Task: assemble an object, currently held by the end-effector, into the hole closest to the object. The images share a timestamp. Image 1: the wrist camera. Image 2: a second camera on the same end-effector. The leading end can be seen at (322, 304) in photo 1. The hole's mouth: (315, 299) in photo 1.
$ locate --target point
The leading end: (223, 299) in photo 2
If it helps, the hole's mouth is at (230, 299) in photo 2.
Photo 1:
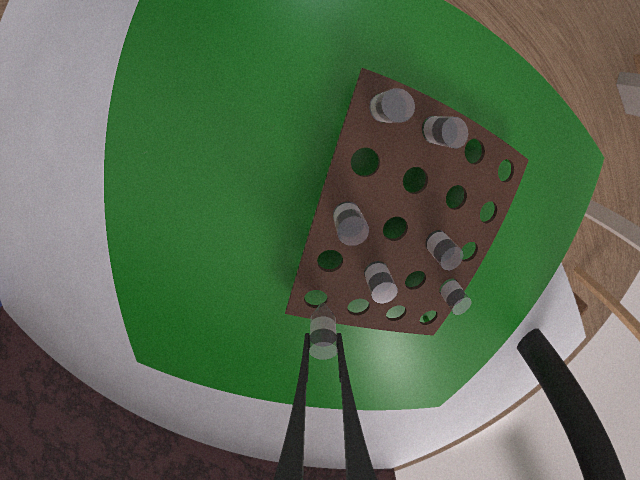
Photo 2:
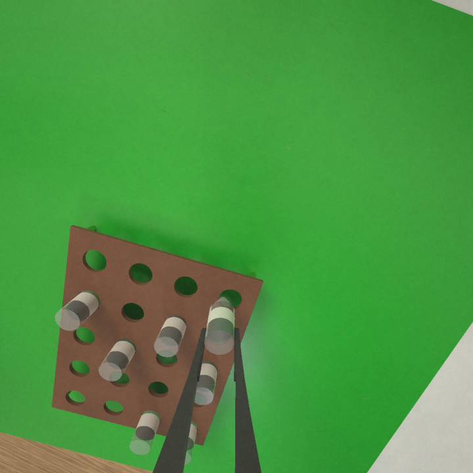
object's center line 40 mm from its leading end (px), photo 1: (323, 347)
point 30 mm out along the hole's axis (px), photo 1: (317, 329)
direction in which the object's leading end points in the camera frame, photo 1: [0.00, -0.42, 0.91]
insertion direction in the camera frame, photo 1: [-0.04, -0.44, 0.89]
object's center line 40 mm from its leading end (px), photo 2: (219, 338)
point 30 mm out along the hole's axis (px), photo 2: (227, 326)
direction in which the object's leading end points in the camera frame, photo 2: [0.00, -0.31, 0.95]
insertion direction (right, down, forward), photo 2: [0.04, -0.29, 0.96]
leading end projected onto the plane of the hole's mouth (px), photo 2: (223, 296)
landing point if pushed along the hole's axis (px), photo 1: (322, 301)
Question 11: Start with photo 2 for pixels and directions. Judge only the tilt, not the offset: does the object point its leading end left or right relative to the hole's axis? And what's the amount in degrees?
left, 2.5°
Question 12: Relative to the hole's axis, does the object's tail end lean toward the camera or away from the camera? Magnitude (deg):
away, 1.0°
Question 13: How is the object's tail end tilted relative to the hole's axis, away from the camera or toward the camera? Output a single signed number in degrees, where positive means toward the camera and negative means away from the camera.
-1.0
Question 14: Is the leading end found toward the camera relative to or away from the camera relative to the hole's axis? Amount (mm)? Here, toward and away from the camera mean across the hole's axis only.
toward, 2 mm
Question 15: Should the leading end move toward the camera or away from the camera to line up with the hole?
away
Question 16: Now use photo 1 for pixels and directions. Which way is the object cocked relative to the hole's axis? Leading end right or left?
right
